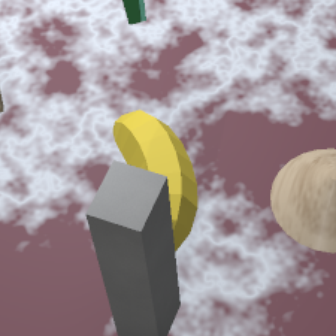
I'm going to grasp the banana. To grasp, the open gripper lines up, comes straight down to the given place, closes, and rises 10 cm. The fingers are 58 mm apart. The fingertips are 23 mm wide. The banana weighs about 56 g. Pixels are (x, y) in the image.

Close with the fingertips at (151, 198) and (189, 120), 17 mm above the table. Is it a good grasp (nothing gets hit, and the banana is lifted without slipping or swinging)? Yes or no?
No
